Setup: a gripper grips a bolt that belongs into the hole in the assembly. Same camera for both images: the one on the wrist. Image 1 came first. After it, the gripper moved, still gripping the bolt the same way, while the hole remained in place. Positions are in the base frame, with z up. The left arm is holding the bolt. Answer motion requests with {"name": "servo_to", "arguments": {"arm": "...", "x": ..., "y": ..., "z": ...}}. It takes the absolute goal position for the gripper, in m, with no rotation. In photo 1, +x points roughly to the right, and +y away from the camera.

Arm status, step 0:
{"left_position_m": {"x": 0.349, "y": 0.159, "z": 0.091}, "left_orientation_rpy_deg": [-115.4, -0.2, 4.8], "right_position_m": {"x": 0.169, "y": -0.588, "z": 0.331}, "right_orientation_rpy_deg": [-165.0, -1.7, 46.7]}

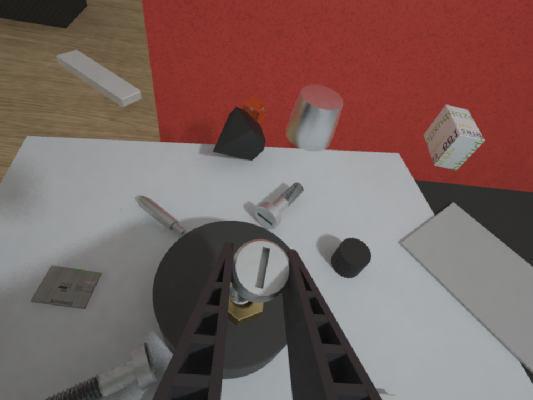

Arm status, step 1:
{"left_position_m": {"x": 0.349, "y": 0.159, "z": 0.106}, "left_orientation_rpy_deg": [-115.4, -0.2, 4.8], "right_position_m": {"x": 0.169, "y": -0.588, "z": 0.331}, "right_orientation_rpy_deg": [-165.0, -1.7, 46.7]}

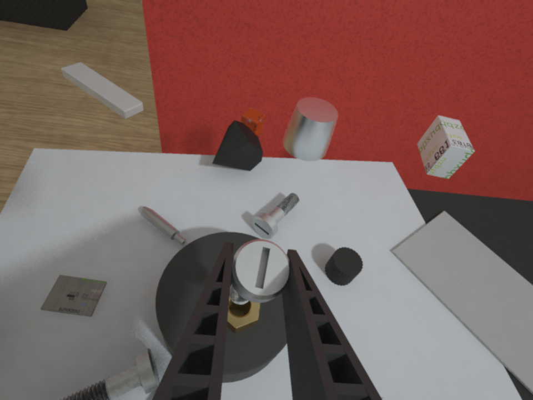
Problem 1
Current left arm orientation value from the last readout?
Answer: [-115.4, -0.2, 4.8]

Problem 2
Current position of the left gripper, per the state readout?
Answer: {"x": 0.349, "y": 0.159, "z": 0.106}

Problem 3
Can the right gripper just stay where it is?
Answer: {"name": "servo_to", "arguments": {"arm": "right", "x": 0.169, "y": -0.588, "z": 0.331}}
